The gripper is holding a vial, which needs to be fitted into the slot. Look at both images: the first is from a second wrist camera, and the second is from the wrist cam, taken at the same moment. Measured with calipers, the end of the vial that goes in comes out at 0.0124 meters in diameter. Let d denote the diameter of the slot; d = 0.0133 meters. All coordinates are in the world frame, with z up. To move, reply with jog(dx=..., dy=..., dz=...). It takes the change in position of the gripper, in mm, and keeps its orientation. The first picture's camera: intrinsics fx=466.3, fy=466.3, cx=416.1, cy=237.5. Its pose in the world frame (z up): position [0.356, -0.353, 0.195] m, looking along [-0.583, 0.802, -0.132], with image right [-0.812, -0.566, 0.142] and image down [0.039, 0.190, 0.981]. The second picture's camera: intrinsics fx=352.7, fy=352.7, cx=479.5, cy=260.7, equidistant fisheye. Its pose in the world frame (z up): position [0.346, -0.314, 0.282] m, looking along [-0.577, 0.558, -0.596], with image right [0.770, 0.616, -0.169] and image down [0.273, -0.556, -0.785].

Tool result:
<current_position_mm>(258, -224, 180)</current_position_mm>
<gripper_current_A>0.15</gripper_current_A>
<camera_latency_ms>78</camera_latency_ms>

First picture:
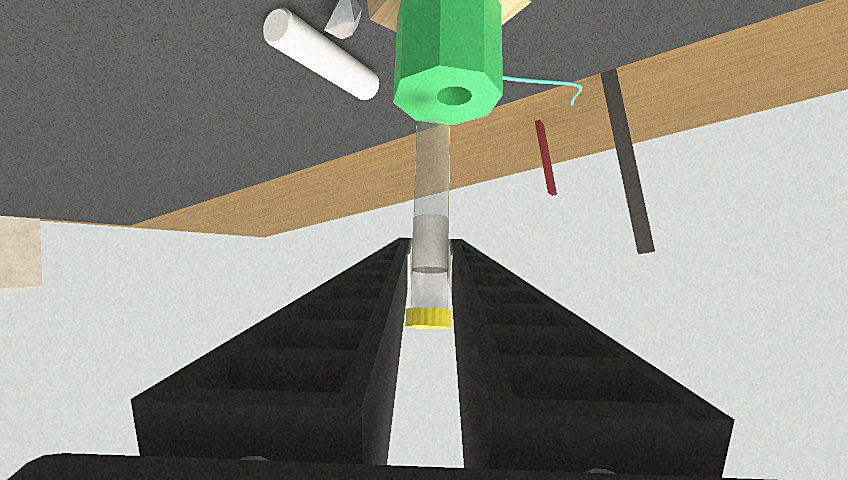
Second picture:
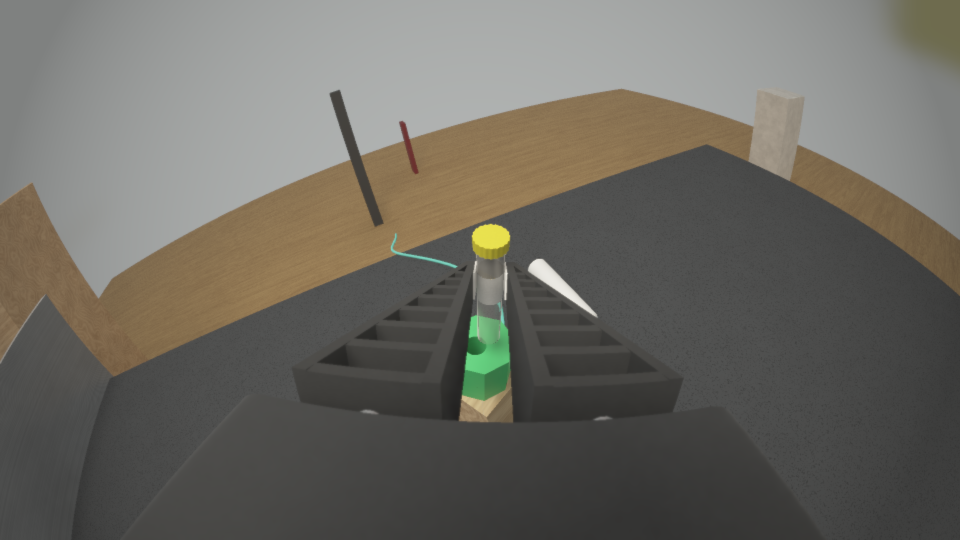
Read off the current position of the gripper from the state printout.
(258, -224, 180)
